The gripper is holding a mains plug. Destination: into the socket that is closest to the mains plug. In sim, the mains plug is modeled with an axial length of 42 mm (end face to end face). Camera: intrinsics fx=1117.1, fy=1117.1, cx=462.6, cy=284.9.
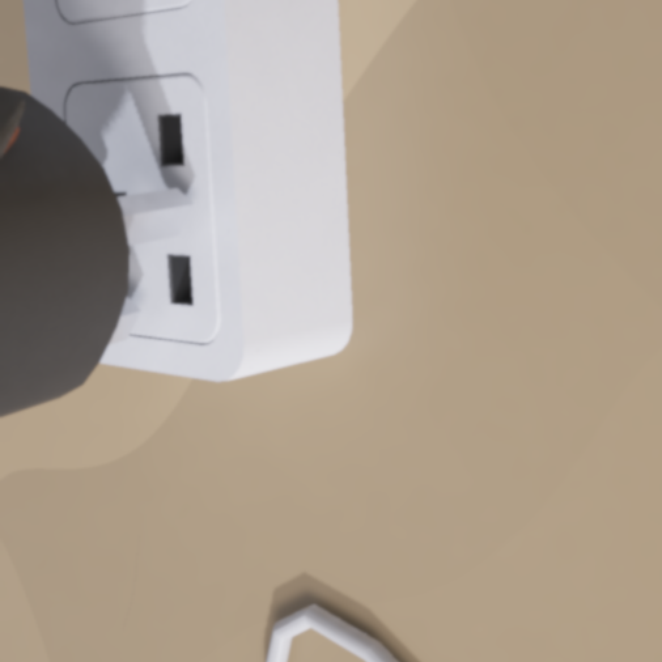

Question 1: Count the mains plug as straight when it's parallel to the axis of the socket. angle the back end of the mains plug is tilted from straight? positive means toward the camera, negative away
+7°
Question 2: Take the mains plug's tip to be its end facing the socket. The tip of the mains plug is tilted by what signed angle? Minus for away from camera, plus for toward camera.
-7°
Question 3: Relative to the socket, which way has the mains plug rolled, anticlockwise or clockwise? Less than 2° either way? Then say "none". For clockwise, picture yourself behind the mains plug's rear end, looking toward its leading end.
Clockwise
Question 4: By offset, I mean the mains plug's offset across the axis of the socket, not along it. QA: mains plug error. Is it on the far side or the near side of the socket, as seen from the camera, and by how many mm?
Far side, 1.0 mm
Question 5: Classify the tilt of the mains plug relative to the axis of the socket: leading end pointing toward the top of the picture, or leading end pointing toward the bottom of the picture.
Up
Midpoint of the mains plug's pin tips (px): (116, 228)
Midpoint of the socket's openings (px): (138, 209)
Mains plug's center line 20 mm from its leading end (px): (11, 247)
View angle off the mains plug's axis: 48°
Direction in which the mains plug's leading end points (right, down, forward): [0.50, -0.18, 0.85]
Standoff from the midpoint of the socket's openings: 3.9 mm
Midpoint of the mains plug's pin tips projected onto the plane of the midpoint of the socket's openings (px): (136, 226)
